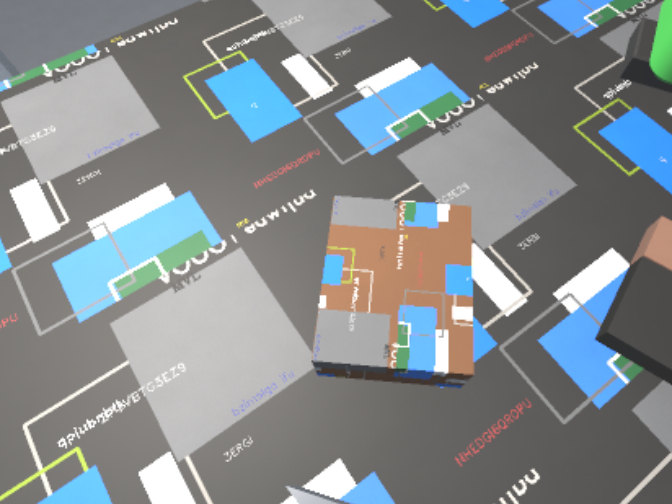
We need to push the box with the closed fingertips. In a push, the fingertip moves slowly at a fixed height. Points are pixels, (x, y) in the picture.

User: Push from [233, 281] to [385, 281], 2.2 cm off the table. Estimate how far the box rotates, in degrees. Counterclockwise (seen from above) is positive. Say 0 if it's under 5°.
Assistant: 0
